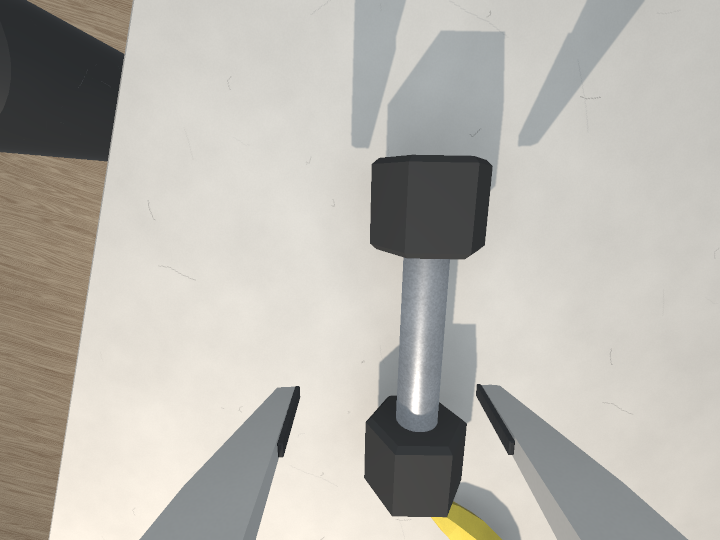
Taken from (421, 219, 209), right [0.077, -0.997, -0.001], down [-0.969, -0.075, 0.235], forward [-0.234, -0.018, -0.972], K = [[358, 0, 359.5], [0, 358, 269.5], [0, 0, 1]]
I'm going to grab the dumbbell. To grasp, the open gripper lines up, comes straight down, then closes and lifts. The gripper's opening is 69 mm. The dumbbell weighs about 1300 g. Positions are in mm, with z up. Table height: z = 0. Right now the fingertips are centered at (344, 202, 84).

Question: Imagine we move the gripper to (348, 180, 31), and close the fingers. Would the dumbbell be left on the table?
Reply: Yes

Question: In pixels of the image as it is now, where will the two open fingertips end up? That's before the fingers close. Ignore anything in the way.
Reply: (358, 330) and (487, 329)

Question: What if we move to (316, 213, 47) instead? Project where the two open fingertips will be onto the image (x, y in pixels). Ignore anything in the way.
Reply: (288, 397) and (423, 395)

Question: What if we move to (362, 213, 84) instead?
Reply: (274, 346) and (455, 344)

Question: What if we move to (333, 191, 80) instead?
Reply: (328, 410) and (496, 408)

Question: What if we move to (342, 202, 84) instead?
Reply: (300, 394) and (475, 392)
